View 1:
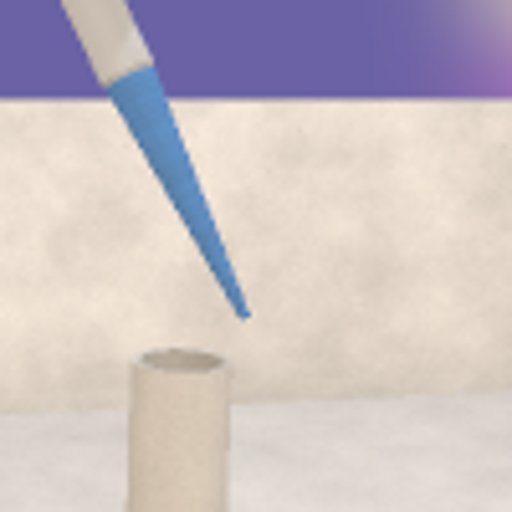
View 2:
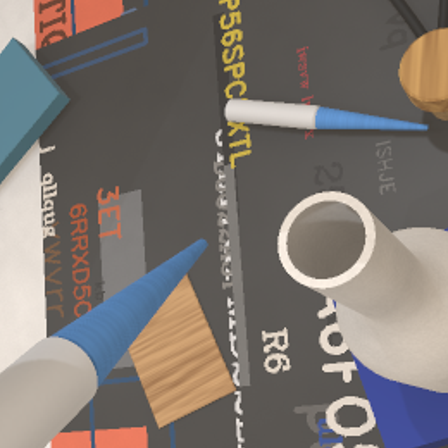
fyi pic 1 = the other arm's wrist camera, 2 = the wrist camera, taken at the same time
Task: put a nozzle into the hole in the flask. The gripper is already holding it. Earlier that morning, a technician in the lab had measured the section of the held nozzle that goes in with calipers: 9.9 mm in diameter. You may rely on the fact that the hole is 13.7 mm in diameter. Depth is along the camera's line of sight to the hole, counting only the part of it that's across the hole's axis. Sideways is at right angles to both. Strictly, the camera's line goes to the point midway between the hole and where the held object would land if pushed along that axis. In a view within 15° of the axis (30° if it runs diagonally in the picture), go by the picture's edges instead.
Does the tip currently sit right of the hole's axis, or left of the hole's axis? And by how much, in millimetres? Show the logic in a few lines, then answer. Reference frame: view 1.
Tip at (246, 318), hole at (181, 360)
Gap along the axis ≈ 2.8 mm
Pushed straight in, it lands at (245, 334)
Its miss has a component of 62.9 px right
Scale that way ≈ 5.83 px/mm
Offset = 62.9 / 5.83 = 10.8 mm
Final answer: right, 10.8 mm
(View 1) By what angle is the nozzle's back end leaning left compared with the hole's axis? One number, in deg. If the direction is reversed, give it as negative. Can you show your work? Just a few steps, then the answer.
Tip at (246, 318)
50 mm back along its center line: (126, 71)
If it were straight, that would be at (256, 38)
The difference has a component of 130.2 px left
At about 5.58 px/mm, that's 130.2 / 5.58 = 23.3 mm
Its back end leans asin(23.3 / 50) = 28° that way, so its tip points right
Final answer: 28
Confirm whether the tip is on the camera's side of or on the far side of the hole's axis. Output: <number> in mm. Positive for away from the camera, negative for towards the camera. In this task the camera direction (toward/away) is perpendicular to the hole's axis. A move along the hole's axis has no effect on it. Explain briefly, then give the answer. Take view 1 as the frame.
View 1: tip at (246, 318), hole at (181, 360)
View 2: tip at (202, 244), hole at (325, 239)
Let g be the gap along the axis, d the offset away from view 1's camera, and s the offset to the right in view 1
s ≈ 10.8 mm
In view 1 it looks 7.7 mm out along the axis: 0.96 g + 0.27 d - 0.01 s = 7.7
In view 2 it looks 13.3 mm across the axis (down is positive): 0.92 d - 0.39 s = 13.3
Solving: g = 2.8 mm, d = 19.0 mm
Final answer: 19.0
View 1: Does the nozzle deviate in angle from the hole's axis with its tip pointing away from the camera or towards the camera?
towards
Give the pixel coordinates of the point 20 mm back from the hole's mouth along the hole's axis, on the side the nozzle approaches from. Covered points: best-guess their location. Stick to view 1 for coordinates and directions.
(185, 241)
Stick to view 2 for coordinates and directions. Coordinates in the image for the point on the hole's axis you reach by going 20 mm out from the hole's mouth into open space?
(286, 211)
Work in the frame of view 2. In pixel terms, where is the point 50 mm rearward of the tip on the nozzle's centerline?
(60, 374)
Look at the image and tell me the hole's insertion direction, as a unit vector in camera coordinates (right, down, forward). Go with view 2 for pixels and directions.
[0.53, 0.09, 0.85]
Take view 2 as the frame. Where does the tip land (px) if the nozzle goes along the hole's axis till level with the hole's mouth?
(208, 247)
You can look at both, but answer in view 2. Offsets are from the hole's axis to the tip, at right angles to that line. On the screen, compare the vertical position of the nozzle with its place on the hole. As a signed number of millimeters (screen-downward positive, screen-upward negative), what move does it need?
-11.2 mm
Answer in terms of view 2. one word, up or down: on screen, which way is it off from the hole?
down
